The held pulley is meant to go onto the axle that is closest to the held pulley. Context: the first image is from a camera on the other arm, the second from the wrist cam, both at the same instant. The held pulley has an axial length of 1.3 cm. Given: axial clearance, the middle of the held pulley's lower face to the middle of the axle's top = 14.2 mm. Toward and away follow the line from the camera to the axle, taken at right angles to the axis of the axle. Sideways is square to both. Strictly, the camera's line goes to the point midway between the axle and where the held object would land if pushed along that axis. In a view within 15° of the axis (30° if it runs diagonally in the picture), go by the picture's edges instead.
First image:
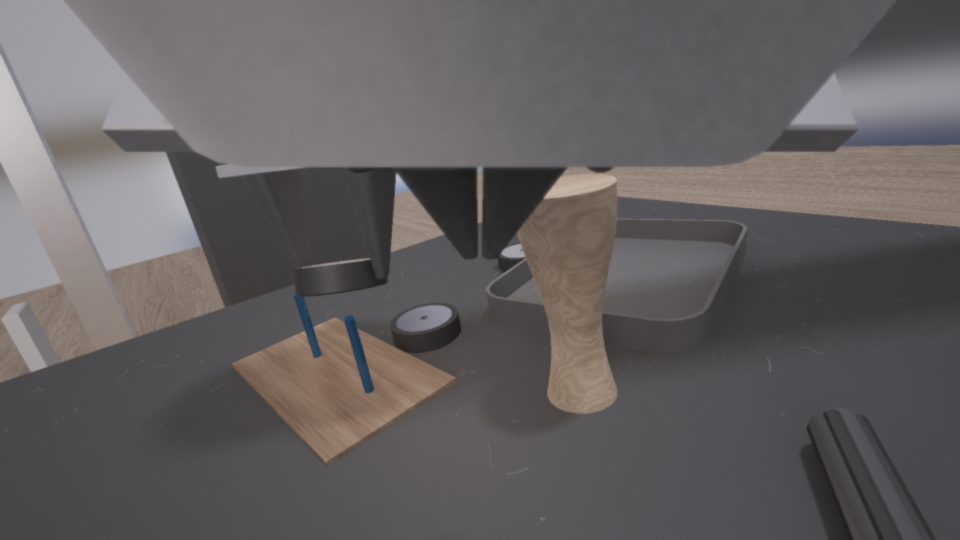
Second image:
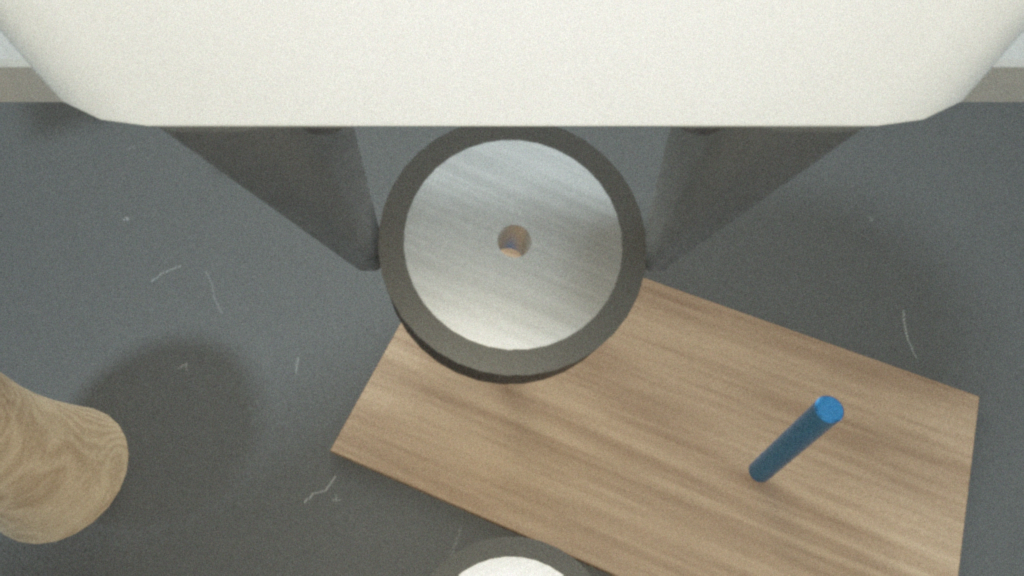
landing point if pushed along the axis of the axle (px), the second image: [508, 300]
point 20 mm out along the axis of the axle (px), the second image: [503, 232]
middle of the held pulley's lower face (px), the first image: [343, 288]
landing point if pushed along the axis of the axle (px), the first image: [351, 314]
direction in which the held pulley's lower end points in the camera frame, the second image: [-0.08, 0.24, 0.97]
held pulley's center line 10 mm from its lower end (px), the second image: [512, 246]
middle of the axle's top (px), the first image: [348, 317]

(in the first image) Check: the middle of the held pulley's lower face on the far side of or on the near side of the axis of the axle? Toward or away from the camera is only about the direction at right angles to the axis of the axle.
far side

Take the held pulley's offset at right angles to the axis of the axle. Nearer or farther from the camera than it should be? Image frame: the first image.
farther

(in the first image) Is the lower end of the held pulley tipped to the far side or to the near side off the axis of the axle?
near side

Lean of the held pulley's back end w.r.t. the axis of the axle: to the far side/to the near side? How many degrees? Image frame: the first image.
14.0° to the far side
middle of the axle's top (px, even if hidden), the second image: [504, 287]
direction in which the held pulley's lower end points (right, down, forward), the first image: [0.12, 0.99, 0.08]
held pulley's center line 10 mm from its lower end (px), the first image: [340, 268]
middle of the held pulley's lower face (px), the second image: [508, 263]

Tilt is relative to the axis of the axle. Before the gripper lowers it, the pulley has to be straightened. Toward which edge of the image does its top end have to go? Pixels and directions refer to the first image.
Left

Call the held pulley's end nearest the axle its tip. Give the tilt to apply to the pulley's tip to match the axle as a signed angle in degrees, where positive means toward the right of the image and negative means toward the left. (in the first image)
+7.0°
